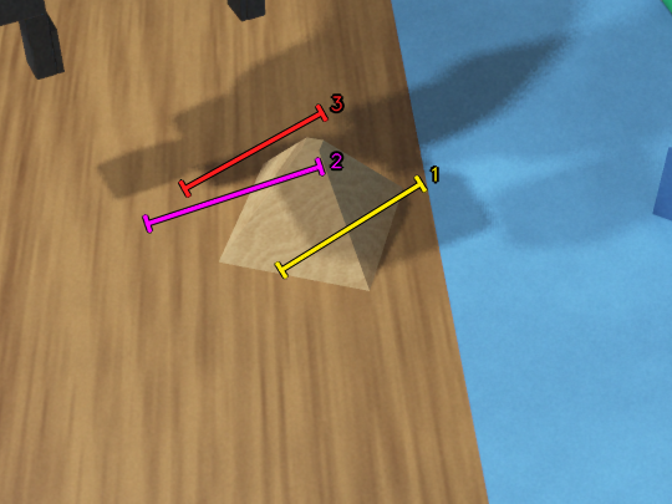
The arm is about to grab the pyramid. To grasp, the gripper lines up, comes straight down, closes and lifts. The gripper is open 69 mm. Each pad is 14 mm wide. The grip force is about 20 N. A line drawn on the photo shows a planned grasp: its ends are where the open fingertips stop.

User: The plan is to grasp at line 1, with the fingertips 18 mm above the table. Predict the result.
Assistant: It slips out as the fingers close.
